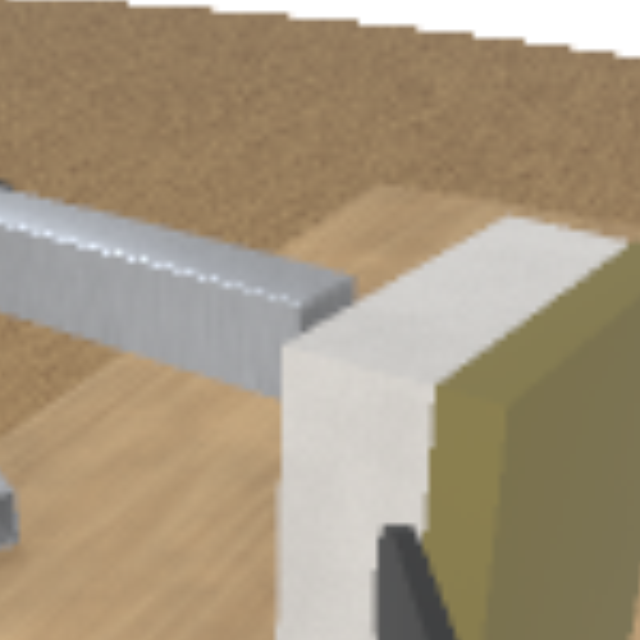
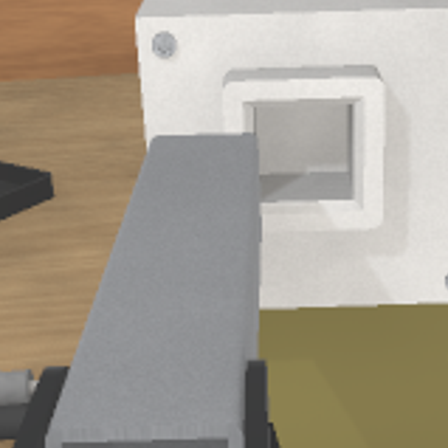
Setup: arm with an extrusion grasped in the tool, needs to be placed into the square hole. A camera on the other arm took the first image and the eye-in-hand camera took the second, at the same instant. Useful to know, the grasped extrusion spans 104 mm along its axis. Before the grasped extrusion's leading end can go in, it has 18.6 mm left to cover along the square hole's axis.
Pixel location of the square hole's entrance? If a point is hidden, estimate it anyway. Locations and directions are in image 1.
(360, 408)
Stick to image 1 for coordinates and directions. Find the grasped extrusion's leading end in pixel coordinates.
(325, 339)
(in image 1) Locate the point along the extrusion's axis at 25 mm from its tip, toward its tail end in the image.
(215, 307)
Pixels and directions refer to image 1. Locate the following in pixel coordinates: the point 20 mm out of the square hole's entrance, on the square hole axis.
(260, 379)
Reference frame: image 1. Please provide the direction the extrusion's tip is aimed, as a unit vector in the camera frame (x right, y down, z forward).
[0.80, 0.30, -0.53]
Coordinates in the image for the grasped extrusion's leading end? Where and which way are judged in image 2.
(207, 185)
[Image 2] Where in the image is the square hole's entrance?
(304, 157)
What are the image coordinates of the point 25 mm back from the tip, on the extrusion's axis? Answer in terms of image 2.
(198, 233)
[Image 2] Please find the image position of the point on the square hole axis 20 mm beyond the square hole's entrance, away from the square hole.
(308, 191)
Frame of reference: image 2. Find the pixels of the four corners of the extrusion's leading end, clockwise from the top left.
(149, 135), (257, 132), (262, 233), (158, 237)
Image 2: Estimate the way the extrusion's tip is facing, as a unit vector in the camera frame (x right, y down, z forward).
[-0.02, -0.44, 0.90]
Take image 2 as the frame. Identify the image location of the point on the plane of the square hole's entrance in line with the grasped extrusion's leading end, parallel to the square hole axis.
(211, 154)
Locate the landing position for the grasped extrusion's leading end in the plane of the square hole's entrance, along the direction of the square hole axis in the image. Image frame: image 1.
(415, 363)
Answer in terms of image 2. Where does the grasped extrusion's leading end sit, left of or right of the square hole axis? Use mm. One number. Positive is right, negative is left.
-19.1
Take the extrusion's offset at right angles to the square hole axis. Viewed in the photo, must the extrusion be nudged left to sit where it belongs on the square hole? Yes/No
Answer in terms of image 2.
No
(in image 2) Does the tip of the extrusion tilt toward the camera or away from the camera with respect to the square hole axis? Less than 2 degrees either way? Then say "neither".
neither
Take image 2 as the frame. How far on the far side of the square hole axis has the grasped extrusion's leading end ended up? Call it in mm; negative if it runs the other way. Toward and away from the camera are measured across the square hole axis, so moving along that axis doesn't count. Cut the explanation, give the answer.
-0.3
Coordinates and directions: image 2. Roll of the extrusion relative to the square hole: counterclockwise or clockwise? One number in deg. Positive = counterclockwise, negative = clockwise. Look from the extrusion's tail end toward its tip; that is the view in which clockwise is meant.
0
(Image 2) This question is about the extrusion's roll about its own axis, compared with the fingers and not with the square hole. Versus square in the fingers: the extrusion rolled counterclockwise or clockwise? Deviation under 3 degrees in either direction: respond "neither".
neither
